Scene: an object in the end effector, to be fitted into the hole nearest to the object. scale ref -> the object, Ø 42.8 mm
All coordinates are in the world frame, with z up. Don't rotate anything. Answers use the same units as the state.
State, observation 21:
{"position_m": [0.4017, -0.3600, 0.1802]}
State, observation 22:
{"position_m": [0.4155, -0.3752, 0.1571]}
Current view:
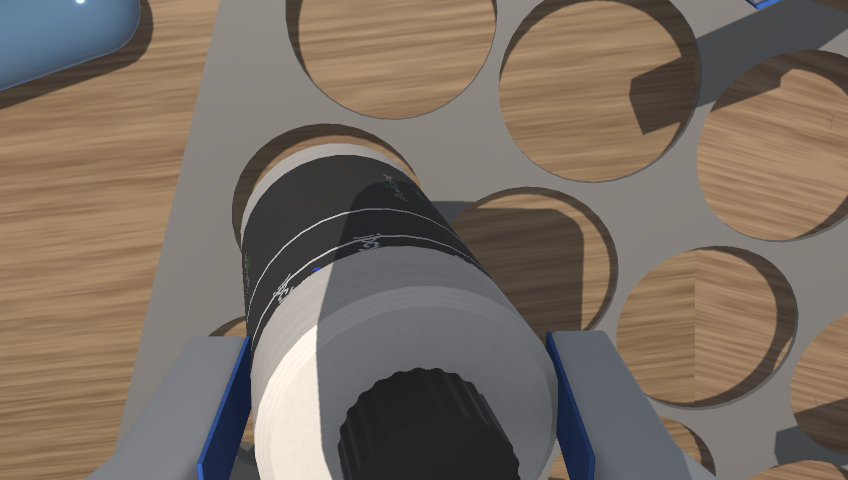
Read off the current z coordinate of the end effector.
0.1571

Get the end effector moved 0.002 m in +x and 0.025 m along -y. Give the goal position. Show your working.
Now at [0.4155, -0.3752, 0.1571]
Move by [0.0020, -0.0250, 0.0000]
x: 0.4155 + 0.0020 = 0.4175
y: -0.3752 - 0.0250 = -0.4002
z: 0.1571 + 0.0000 = 0.1571
=> [0.4175, -0.4002, 0.1571]
